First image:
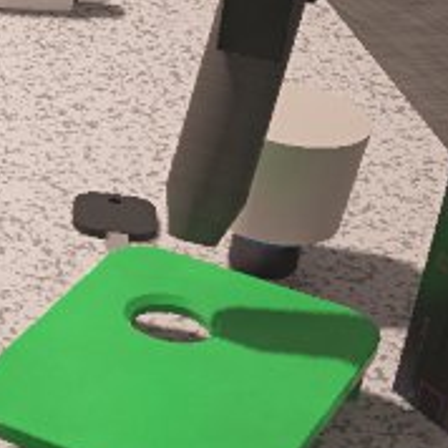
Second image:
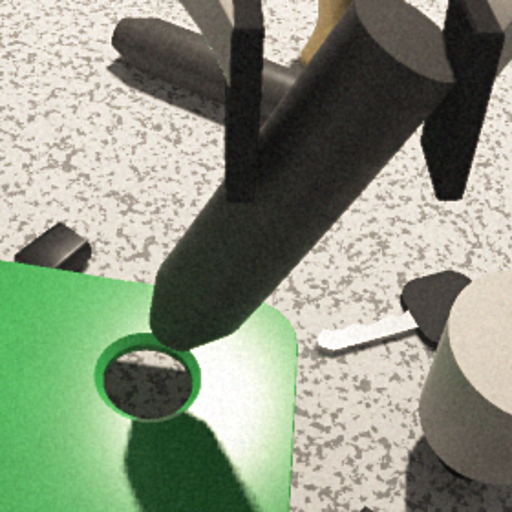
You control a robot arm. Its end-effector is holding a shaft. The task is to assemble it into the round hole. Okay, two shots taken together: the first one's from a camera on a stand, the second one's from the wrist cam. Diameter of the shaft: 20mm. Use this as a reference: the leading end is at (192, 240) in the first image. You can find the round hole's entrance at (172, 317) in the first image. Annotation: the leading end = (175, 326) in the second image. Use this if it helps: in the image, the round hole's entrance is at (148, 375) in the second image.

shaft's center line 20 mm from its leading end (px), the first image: (215, 162)
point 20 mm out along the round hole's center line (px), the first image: (186, 247)
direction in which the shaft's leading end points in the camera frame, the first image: [-0.23, 0.95, 0.22]
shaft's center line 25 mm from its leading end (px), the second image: (231, 258)
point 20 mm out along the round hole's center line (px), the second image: (152, 324)
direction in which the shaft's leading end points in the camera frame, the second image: [-0.44, 0.66, 0.60]
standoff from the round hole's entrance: 20 mm
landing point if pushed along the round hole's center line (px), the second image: (169, 377)
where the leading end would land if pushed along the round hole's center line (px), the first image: (178, 309)
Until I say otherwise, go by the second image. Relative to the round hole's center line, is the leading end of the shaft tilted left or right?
left
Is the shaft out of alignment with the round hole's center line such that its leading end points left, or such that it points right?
left
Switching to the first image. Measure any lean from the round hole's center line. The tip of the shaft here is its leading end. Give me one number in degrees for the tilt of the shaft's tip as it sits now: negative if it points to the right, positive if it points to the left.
+5°
